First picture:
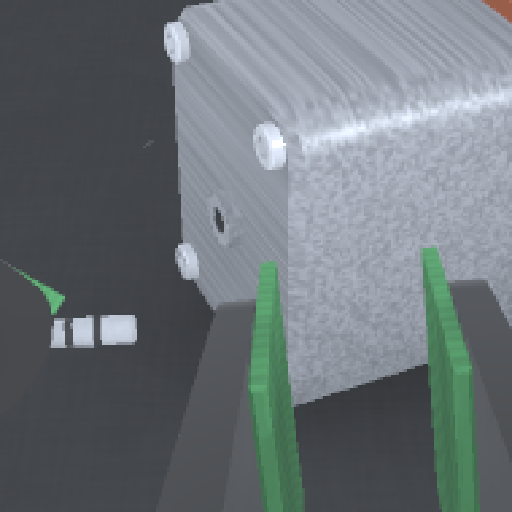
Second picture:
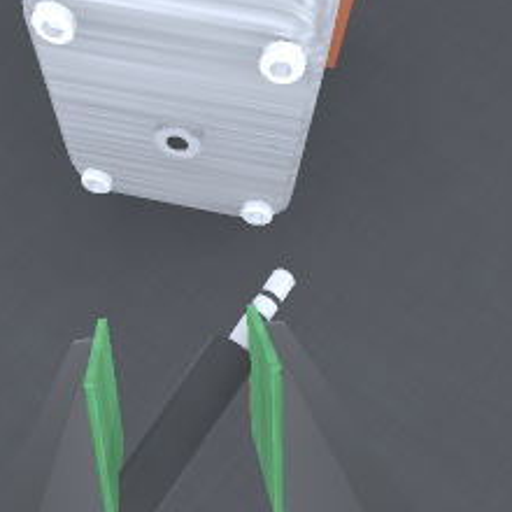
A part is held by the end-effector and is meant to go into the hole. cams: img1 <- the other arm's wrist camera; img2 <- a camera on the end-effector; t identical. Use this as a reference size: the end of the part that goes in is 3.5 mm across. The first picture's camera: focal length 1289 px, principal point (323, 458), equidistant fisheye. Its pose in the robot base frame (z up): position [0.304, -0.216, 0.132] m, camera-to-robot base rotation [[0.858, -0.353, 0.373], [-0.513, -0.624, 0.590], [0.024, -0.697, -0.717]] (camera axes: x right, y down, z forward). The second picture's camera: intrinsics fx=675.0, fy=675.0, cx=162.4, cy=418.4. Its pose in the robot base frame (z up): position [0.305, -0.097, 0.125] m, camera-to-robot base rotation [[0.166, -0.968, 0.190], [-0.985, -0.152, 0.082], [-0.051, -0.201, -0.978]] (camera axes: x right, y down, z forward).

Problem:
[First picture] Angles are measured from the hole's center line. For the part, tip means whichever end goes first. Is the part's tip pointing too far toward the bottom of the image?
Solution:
Yes

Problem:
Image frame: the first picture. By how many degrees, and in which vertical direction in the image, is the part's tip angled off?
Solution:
13° down

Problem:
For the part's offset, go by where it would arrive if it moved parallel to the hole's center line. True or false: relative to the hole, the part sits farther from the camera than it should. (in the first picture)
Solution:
False

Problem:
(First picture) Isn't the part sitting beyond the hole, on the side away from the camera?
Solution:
No

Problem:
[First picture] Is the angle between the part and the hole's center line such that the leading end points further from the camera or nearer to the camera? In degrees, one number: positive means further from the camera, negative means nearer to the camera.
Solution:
-16

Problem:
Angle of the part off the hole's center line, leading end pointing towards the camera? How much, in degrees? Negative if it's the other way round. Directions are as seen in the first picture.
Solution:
16

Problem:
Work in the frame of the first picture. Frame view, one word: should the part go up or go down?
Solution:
up

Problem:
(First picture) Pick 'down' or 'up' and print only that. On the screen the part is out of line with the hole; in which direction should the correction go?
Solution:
up
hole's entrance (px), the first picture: (219, 220)
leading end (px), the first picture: (136, 328)
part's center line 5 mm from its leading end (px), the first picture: (95, 331)
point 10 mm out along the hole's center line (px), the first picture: (152, 238)
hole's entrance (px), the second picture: (177, 143)
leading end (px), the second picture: (286, 274)
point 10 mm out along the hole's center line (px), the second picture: (162, 198)
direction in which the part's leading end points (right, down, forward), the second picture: [0.56, -0.81, 0.14]
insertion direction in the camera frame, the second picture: [0.24, -0.95, 0.18]
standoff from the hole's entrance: 20 mm
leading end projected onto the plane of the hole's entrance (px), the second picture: (313, 154)
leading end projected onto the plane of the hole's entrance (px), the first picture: (284, 285)
